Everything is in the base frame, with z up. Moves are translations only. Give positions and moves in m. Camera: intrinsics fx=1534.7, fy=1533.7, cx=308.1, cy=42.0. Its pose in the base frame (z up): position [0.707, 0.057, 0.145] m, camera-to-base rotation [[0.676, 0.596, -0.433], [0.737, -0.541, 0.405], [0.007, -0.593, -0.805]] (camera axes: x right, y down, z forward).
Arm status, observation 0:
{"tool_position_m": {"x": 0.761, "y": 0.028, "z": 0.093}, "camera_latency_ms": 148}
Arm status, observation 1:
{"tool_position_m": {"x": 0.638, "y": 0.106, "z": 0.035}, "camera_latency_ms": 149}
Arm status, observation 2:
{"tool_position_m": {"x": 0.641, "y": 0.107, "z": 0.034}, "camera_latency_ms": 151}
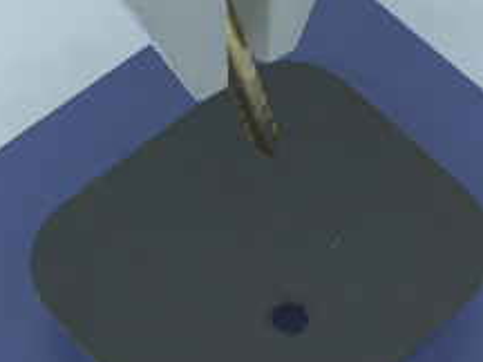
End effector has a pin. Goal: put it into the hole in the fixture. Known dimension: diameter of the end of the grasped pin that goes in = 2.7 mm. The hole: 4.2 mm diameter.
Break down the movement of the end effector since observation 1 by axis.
{"x": 0.003, "y": 0.001, "z": -0.001}
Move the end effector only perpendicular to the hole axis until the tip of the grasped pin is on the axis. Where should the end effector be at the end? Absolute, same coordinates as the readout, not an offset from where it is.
{"x": 0.644, "y": 0.106, "z": 0.034}
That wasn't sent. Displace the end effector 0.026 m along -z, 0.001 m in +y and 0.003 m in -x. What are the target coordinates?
{"x": 0.638, "y": 0.108, "z": 0.008}
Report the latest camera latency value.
151 ms
